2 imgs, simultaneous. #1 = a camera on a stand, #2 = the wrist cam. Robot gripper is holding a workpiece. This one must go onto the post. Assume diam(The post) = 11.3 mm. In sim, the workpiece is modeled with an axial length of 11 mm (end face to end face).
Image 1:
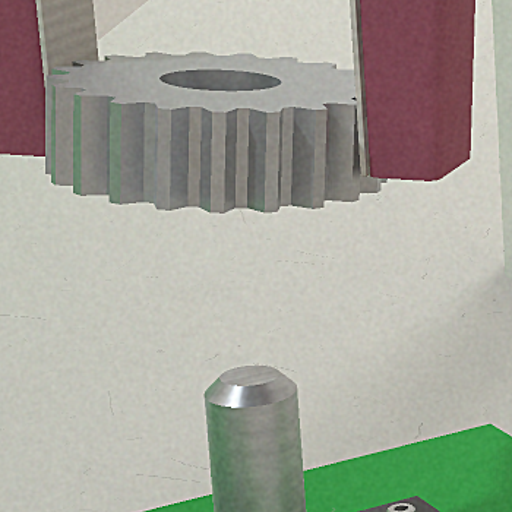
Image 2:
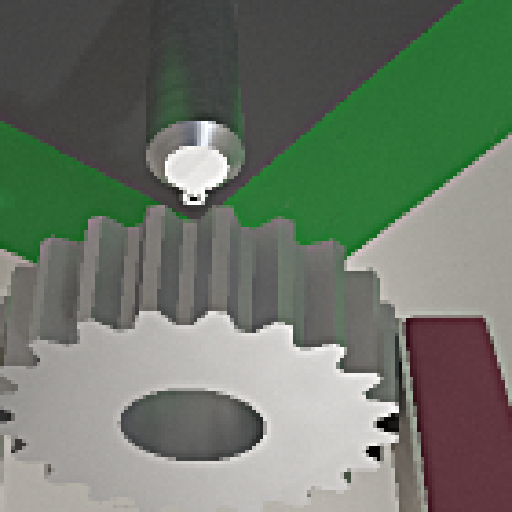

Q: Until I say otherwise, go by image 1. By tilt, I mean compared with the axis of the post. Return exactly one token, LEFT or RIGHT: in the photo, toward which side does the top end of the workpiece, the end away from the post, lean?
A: RIGHT
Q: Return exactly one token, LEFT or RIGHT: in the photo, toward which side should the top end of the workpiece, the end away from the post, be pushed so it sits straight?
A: LEFT
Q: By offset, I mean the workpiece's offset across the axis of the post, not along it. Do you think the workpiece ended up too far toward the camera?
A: Yes
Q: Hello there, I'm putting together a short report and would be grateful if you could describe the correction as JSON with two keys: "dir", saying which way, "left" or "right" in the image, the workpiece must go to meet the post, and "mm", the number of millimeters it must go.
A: {"dir": "right", "mm": 2}
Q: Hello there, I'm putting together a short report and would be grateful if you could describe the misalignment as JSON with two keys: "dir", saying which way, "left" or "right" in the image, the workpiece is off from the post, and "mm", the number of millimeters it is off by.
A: {"dir": "left", "mm": 2}
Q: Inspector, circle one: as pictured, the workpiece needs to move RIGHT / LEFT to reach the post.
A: Right
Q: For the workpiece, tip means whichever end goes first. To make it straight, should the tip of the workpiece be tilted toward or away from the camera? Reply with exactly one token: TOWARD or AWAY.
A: AWAY
